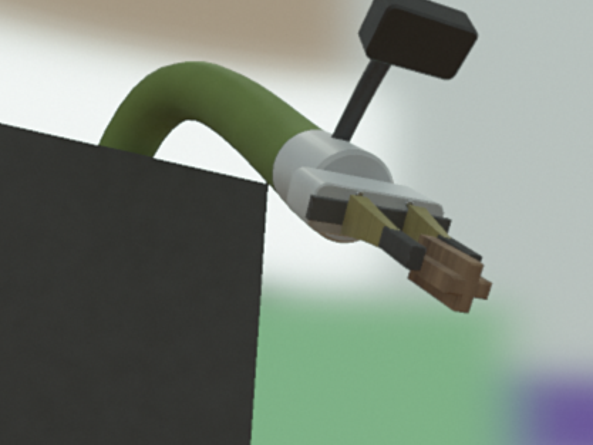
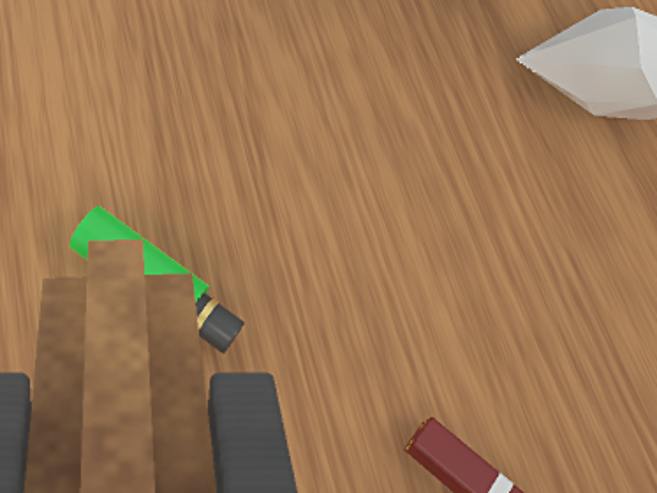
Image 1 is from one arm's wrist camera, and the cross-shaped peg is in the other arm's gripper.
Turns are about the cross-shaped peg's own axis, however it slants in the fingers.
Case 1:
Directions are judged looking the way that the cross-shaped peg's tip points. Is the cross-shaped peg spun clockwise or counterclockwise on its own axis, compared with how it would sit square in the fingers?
Counterclockwise
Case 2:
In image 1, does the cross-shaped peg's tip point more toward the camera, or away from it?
Toward
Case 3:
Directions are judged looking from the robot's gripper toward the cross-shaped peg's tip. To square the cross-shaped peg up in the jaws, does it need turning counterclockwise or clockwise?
Clockwise
